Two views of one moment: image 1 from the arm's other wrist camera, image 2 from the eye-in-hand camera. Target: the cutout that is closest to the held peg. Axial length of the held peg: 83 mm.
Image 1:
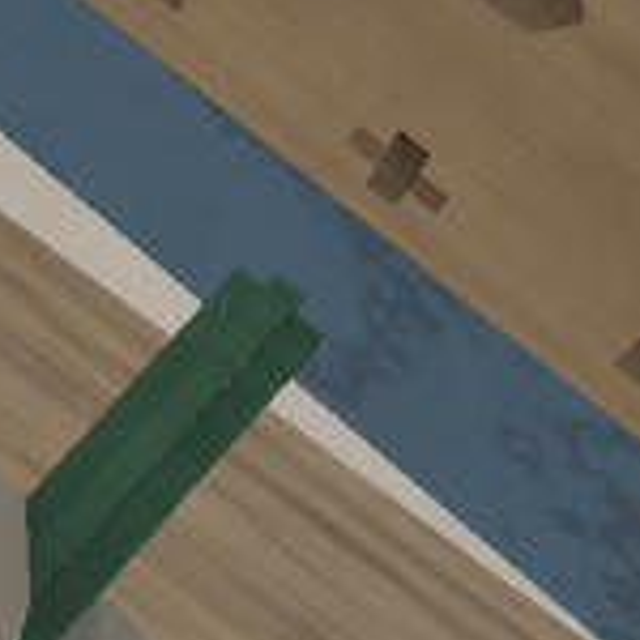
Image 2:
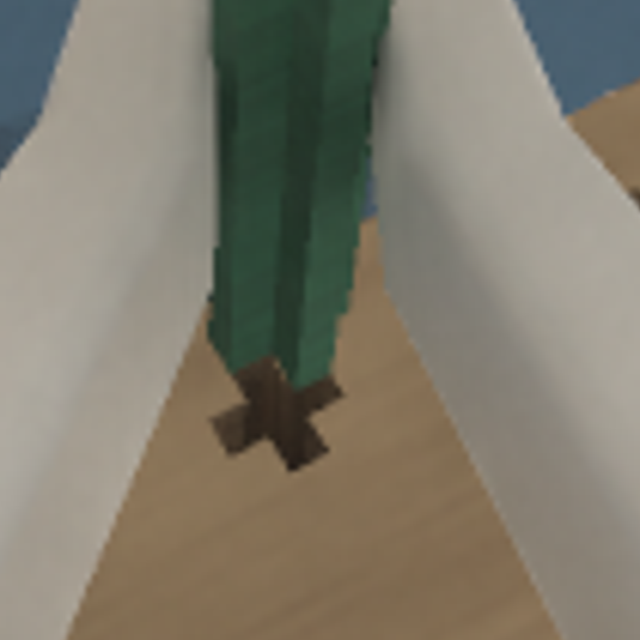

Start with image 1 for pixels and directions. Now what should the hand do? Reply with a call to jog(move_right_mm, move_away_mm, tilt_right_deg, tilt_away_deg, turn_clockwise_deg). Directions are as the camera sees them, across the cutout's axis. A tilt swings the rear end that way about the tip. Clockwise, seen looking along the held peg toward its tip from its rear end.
jog(-0.2, -0.1, 0, 0, 0)
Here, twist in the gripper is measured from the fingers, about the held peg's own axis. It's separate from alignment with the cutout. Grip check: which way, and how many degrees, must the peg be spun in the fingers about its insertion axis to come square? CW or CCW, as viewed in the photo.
CW 30°
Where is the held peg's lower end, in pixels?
(277, 307)
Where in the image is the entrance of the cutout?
(397, 169)
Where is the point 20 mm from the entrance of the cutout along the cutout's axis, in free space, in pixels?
(282, 299)
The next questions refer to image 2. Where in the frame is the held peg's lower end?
(278, 326)
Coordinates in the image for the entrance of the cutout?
(276, 408)
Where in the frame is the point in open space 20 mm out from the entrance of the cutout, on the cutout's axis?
(281, 330)
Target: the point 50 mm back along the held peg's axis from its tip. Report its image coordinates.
(298, 56)
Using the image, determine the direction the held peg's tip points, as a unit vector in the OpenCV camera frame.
[0.01, 0.44, 0.90]
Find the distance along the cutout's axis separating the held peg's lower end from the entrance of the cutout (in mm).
21.0 mm
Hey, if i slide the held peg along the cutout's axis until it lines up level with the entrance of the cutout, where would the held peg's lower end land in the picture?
(274, 408)
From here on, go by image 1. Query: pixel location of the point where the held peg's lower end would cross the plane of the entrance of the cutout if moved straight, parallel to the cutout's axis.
(398, 171)
